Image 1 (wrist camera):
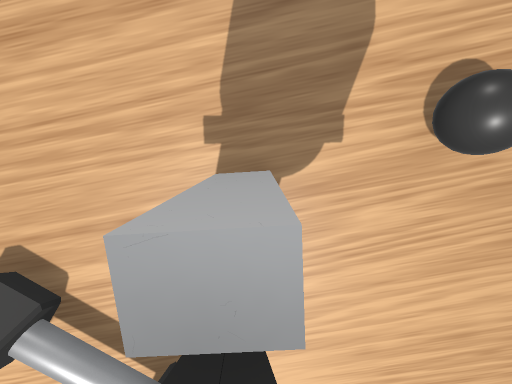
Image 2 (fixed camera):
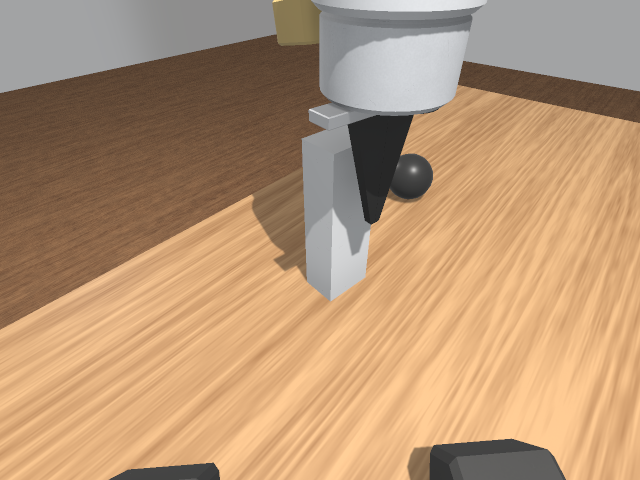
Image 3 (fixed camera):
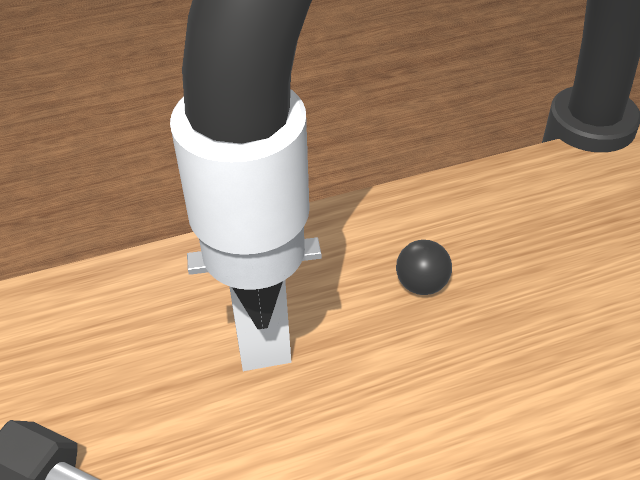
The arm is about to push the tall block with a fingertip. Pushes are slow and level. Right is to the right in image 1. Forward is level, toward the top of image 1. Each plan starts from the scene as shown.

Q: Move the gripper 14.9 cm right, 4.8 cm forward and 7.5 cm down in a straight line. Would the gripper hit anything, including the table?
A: Yes.

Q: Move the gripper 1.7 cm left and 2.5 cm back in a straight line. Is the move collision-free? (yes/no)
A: yes

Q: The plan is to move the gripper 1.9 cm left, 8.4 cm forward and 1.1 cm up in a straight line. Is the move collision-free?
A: No.

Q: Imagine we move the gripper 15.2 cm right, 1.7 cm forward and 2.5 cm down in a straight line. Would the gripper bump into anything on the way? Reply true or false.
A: false
